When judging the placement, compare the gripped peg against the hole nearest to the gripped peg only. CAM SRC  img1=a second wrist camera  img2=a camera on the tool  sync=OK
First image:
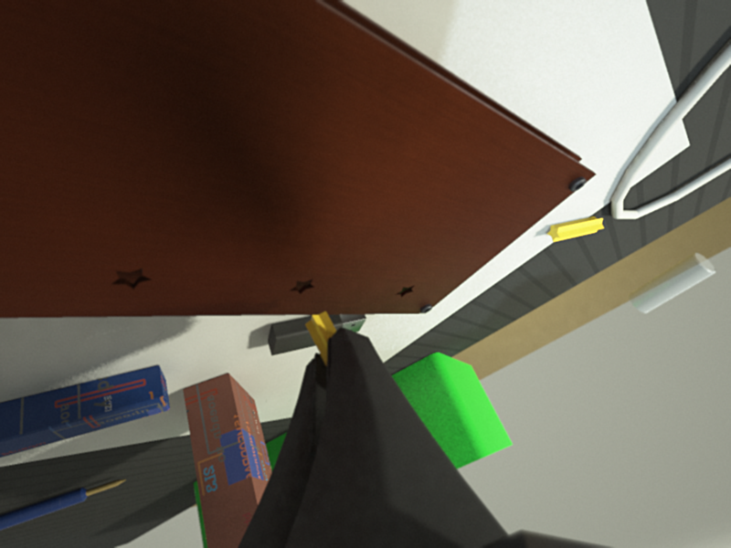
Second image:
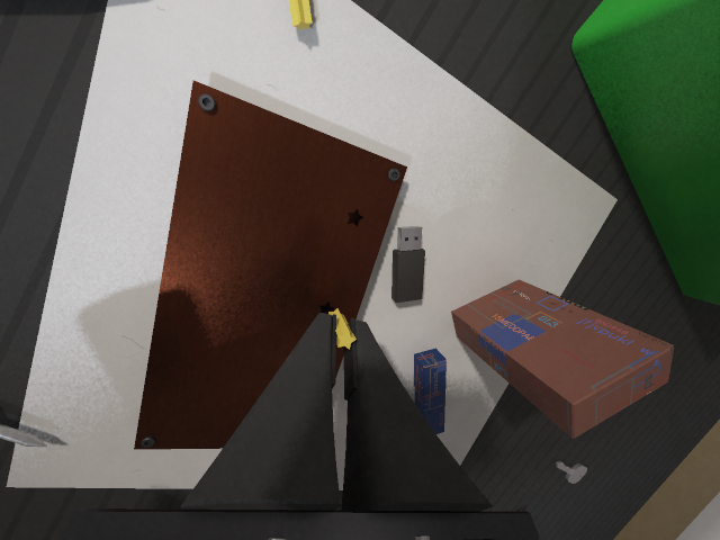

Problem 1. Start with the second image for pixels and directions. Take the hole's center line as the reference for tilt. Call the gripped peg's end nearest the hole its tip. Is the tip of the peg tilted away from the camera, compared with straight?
Yes
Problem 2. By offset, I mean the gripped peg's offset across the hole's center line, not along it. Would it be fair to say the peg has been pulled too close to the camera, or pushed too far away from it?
pulled
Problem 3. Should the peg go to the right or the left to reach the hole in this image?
The left
